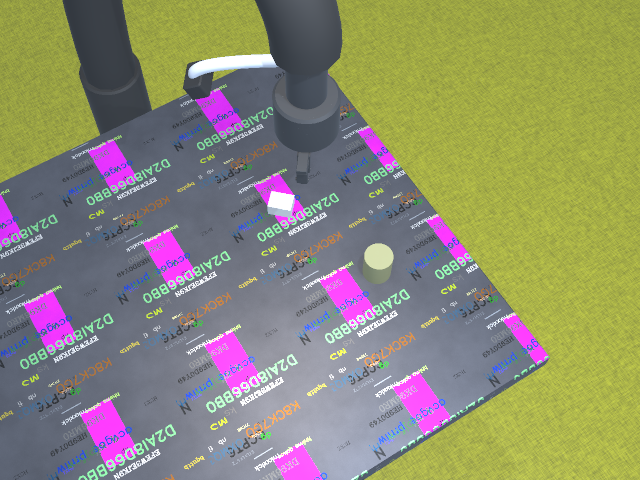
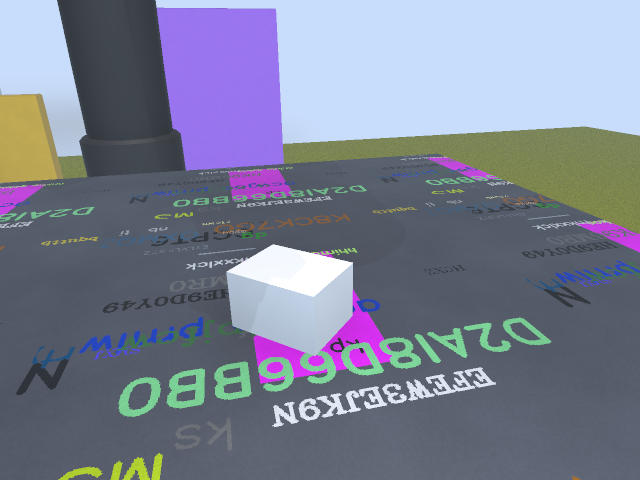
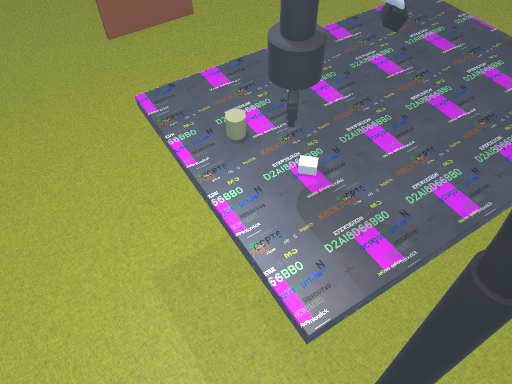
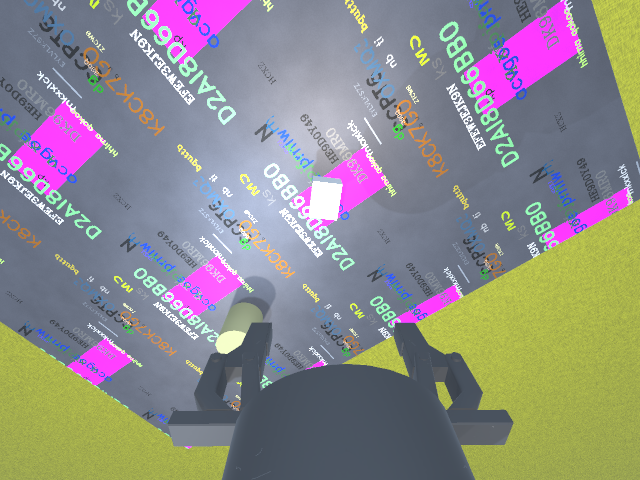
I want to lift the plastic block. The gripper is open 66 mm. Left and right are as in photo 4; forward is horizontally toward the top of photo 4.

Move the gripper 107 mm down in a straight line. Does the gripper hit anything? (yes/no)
no
